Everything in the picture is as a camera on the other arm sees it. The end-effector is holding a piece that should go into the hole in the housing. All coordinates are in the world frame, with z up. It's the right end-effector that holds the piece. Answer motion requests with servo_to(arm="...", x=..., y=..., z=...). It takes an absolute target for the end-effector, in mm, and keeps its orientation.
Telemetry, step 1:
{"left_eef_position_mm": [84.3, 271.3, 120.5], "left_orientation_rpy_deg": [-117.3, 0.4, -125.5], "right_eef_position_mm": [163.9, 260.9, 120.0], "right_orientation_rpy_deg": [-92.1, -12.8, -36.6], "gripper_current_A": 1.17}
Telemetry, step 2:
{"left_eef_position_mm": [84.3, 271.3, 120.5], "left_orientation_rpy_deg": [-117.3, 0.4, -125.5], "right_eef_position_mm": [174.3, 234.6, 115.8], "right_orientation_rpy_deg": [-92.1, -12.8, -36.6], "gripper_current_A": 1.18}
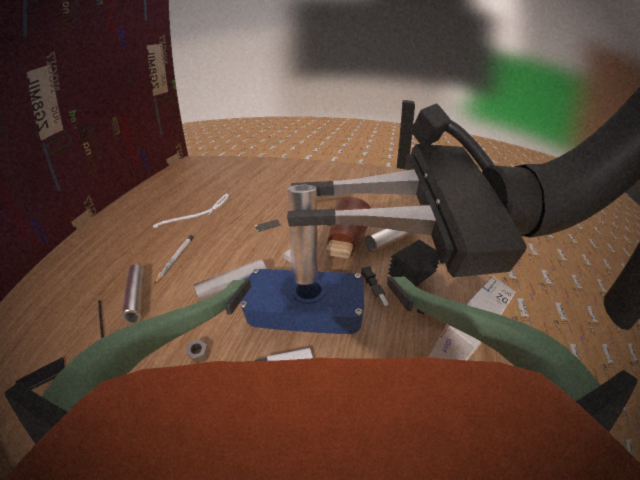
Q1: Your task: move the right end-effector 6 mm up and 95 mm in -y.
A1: servo_to(arm="right", x=174.3, y=139.6, z=121.8)
